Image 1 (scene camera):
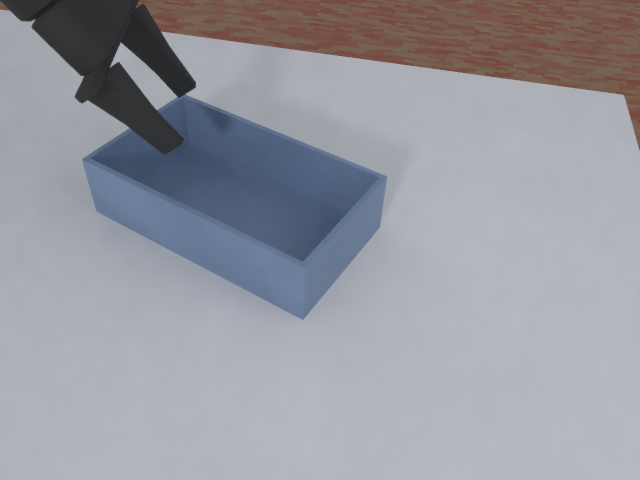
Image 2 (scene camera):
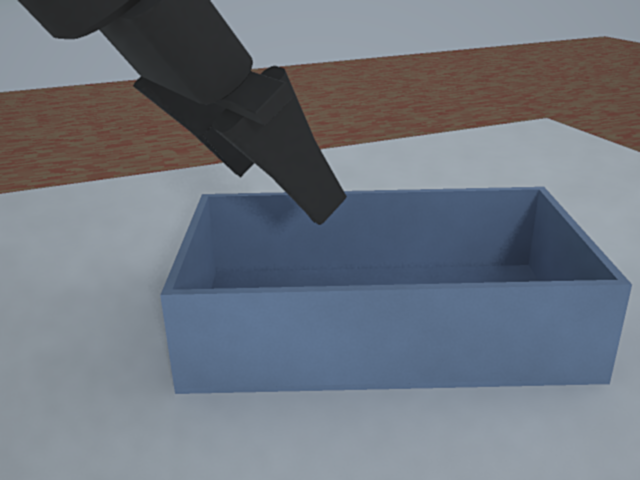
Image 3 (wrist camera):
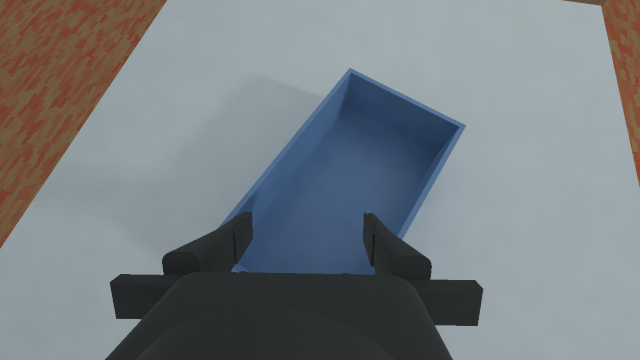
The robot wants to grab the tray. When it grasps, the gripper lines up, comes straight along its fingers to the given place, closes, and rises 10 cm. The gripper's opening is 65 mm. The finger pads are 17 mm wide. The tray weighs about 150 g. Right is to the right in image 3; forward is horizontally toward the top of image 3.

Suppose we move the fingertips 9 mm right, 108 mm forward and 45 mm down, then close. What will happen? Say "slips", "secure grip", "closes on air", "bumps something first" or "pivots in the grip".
secure grip

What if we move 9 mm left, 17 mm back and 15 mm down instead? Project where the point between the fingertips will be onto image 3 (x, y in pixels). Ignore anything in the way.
[293, 258]

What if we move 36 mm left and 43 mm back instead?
[238, 306]

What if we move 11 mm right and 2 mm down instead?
[325, 226]
